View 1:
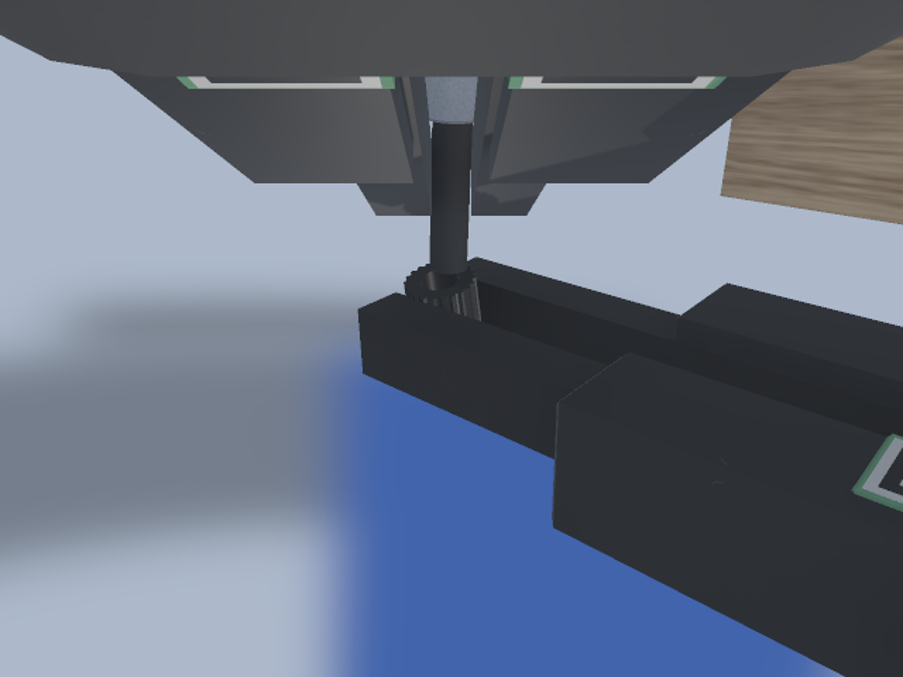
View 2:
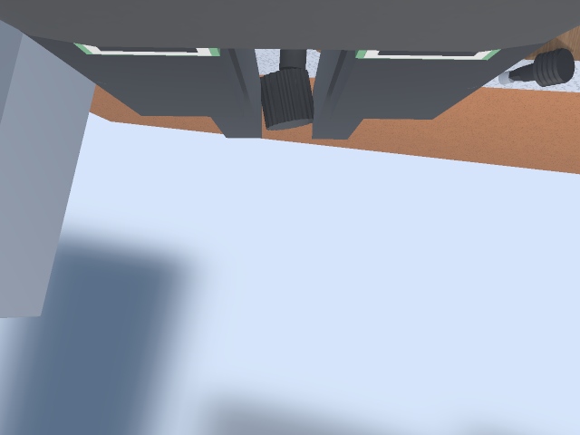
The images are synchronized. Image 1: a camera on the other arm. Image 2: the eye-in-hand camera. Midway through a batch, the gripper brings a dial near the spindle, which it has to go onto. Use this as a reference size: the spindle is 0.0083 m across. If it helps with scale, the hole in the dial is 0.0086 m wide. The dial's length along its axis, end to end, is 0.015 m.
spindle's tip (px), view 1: (448, 267)
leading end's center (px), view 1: (439, 279)
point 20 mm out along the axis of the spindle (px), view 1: (445, 348)
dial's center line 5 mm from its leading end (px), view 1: (442, 298)
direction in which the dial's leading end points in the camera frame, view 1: [-0.12, -0.80, -0.58]
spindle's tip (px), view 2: (292, 70)
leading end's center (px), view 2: (282, 76)
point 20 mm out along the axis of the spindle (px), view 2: (288, 134)
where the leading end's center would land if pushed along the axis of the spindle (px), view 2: (283, 69)
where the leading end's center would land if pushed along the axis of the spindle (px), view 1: (439, 270)
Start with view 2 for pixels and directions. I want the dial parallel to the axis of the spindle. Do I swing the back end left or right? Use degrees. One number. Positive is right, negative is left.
-14
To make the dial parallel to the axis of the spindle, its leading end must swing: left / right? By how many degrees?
right, 14°
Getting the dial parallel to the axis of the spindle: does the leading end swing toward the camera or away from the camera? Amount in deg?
0°
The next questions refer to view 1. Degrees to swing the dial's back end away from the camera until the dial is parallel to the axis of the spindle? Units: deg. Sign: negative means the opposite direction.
-11
